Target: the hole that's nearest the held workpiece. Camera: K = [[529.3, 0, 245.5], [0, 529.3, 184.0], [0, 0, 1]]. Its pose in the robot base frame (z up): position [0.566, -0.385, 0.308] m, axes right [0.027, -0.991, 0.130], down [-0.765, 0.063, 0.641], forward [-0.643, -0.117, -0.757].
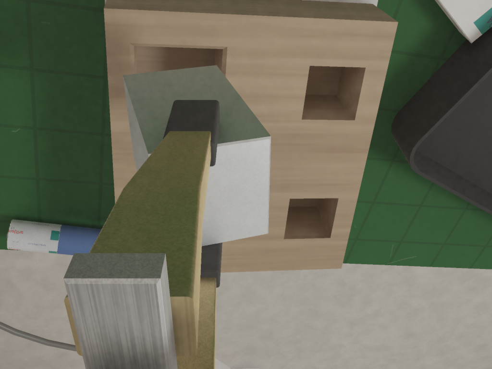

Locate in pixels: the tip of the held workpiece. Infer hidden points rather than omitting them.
(173, 112)
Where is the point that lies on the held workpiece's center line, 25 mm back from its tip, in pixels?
(185, 136)
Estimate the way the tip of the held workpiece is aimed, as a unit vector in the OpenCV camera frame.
[-0.30, -0.51, 0.80]
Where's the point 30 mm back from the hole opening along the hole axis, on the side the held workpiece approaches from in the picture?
(180, 114)
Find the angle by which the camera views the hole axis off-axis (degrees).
22
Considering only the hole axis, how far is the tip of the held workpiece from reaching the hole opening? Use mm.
40.7 mm
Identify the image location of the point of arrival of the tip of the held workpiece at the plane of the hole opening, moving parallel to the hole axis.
(171, 80)
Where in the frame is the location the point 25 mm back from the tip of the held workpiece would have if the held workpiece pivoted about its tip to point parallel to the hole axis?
(175, 137)
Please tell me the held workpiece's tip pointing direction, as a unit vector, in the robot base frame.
[-0.13, 0.17, -0.98]
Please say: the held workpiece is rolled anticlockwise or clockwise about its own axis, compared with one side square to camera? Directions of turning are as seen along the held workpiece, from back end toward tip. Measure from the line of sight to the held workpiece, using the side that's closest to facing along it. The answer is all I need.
clockwise
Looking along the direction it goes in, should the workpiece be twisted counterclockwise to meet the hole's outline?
No.
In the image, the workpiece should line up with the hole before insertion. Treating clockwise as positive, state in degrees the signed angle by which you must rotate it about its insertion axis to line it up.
+5°
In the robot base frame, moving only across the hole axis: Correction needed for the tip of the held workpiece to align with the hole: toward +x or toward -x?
-x
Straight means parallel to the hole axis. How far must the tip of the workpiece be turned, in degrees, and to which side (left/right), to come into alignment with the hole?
9 degrees, right
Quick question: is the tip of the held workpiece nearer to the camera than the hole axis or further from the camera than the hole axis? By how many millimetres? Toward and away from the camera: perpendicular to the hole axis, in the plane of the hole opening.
6.0 mm nearer
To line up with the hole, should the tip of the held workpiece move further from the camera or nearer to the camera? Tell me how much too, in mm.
6.0 mm further
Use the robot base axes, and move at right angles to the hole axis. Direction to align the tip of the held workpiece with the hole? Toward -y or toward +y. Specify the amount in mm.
3.2 mm -y
